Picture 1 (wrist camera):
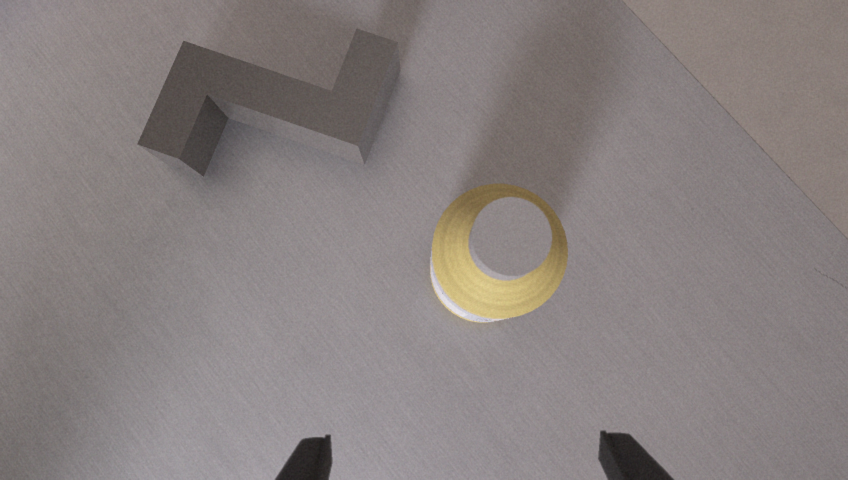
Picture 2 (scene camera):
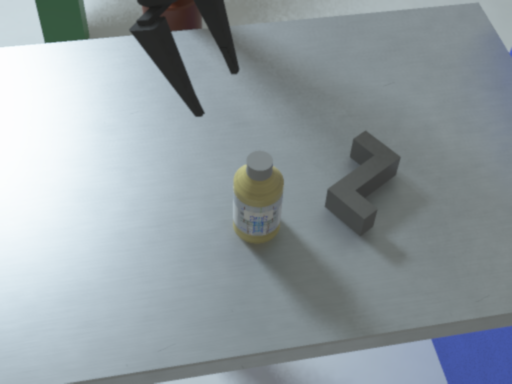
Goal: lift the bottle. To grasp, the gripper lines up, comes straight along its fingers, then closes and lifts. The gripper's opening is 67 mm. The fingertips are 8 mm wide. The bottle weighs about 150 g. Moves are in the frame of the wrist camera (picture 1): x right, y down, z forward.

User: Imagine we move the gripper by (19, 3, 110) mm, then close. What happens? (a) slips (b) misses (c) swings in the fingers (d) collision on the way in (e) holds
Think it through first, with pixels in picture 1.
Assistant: Open fingertips: (414, 367) and (569, 365)
Their height above the table: 52 mm
Way in: clear.
Between the pads: nothing. They close 18 mm to the side of it.
Answer: b

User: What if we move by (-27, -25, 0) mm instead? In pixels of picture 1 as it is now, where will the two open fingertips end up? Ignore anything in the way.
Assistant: (223, 348) and (490, 344)

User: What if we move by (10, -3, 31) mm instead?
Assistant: (381, 401) and (602, 397)

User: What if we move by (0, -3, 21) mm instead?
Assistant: (344, 411) and (578, 408)
